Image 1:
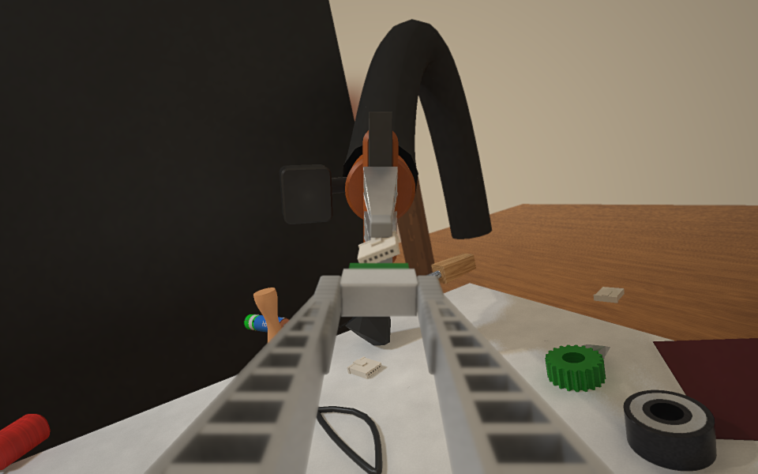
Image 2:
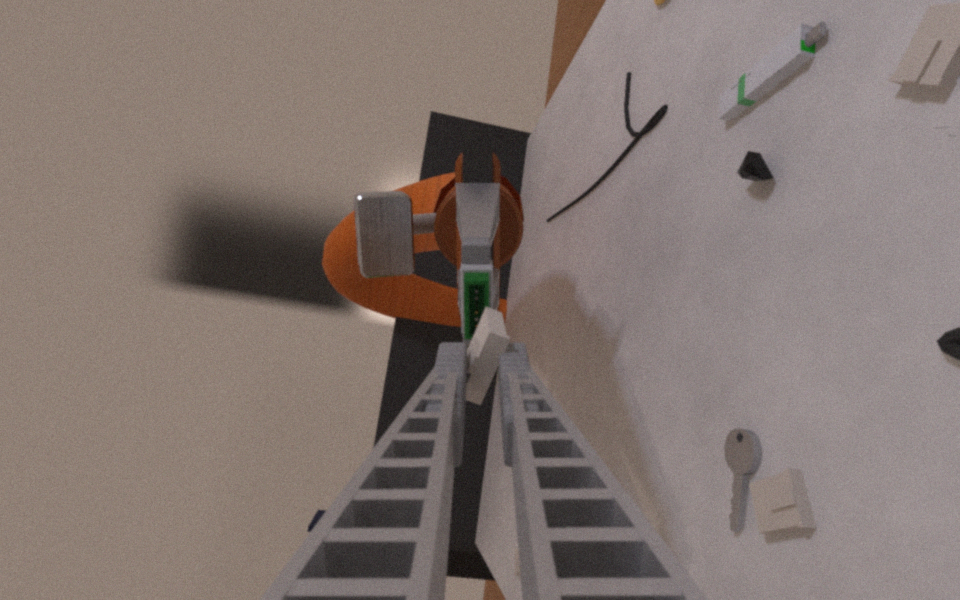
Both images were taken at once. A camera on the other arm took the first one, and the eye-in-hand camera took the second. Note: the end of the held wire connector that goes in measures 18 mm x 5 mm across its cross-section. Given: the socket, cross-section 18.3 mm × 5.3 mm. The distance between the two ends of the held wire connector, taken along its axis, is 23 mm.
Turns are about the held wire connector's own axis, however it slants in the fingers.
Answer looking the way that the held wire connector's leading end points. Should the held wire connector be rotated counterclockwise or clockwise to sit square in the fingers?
Counterclockwise

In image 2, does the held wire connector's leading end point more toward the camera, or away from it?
Away
